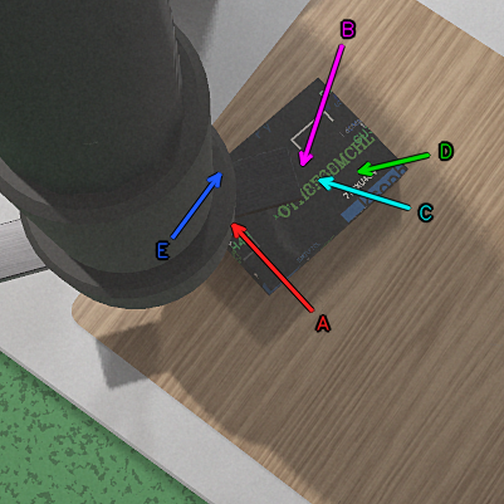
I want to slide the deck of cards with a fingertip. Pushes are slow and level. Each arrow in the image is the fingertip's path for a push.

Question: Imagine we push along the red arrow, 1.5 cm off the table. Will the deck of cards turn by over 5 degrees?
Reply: Yes.
